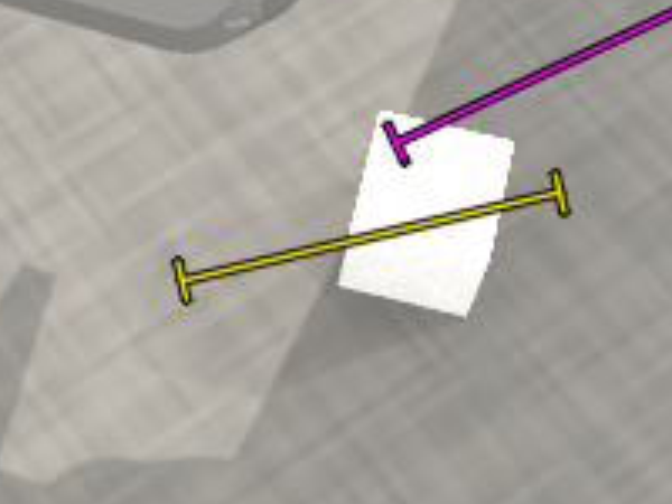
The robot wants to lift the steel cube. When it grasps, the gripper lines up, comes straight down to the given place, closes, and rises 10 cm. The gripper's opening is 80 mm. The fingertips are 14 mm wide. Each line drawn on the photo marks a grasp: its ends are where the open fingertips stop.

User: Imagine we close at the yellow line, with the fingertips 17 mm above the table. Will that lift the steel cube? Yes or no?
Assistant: Yes
